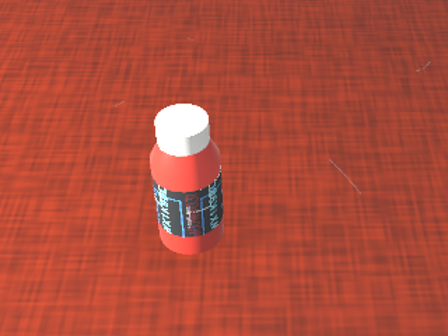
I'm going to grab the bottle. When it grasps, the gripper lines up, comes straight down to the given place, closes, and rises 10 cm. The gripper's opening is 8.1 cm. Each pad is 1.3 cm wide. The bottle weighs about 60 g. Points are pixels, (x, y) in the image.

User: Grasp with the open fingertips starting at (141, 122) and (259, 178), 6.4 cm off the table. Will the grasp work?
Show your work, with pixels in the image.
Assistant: Way in: clear.
The fingers overlap it by 2.0 cm from their tips.
Width at the pads: 3.1 cm
Once gripped, the pads press on it about 25° from head-on.
Weight: about 60 g
Center of mass: (187, 184), 0.5 cm horizontally from the middle of where it's gripped
The pads can hold that.
Answer: Yes.
